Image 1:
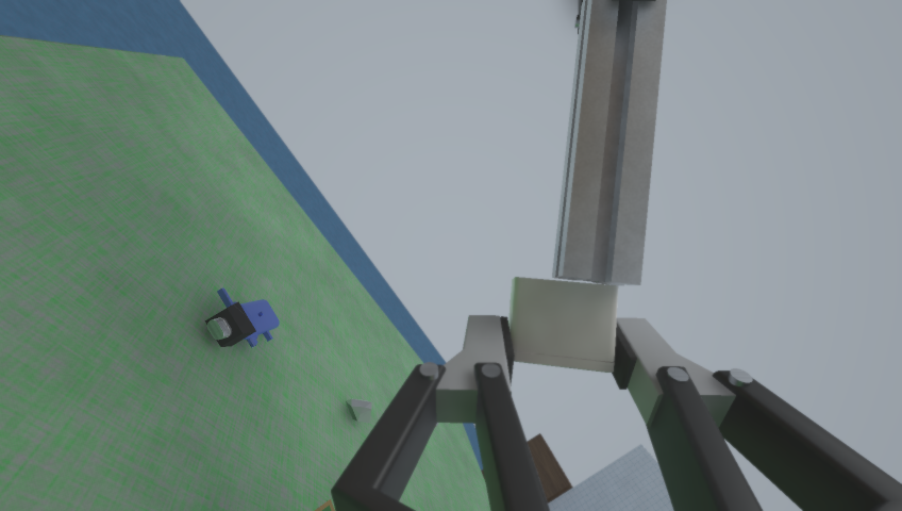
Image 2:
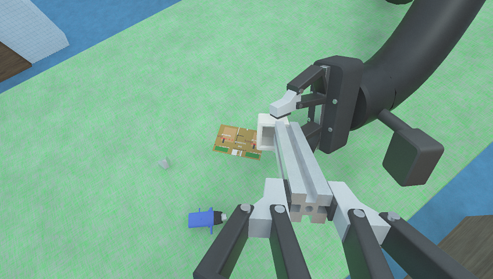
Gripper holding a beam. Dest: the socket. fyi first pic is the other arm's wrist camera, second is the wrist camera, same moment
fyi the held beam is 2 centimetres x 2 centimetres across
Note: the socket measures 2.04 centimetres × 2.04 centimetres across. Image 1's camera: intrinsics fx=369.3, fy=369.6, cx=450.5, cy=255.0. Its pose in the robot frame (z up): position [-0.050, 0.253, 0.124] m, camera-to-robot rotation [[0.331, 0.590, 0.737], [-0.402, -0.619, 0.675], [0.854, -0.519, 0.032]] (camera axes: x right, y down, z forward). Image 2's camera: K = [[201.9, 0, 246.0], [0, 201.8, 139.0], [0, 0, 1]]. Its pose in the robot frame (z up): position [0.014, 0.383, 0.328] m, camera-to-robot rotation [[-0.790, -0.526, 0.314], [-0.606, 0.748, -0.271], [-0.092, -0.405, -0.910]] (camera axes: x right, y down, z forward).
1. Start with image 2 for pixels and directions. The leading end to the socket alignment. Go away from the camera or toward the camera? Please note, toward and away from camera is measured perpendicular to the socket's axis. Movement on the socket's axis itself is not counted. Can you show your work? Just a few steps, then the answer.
Image 2: leading end at (285, 131), socket at (272, 137)
Image 1: leading end at (591, 281), socket at (558, 282)
Let g be the gap along the axis, d the offset away from image 2's camera, and s the offset to the right in image 2
s ≈ 12.4 mm
In image 2 it looks -4.1 mm out along the axis: 0.49 g + 0.87 d - 0.06 s = -4.1
In image 1 it looks 1.2 mm out along the axis: 1.0 g + 0.02 d + 0.03 s = 1.2
Solving: g = 0.9 mm, d = -4.4 mm
So: away

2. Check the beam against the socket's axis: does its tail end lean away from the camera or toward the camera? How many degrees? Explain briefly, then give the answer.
Leading end at (285, 131)
50 mm back along its center line: (294, 161)
If it were straight, that would be at (293, 164)
The difference has a component of 1.9 px toward the camera
At about 1.15 px/mm, that's 1.9 / 1.15 = 1.7 mm
Its tail end leans asin(1.7 / 50) = 2° that way, so its leading end points away from the camera
So: toward, 2 degrees

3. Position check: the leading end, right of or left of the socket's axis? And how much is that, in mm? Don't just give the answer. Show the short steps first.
Leading end at (285, 131), socket at (272, 137)
Gap along the axis ≈ 0.8 mm
Pushed straight in, it lands at (285, 131)
Its miss has a component of 13.5 px right
Scale that way ≈ 1.09 px/mm
Offset = 13.5 / 1.09 = 12.4 mm
So: right, 12.4 mm

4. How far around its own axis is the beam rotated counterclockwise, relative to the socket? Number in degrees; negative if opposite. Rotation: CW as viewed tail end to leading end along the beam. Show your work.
Across its leading end, its midline runs from (274, 131) to (296, 132)
Matched to the socket, that would run from (274, 131) to (296, 132)
So it's rolled about 0°
So: 0
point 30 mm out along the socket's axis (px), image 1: (564, 191)
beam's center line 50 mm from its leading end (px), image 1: (608, 116)
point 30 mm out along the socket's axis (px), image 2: (275, 155)
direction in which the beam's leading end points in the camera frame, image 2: [0.04, -0.46, 0.89]
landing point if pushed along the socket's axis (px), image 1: (591, 283)
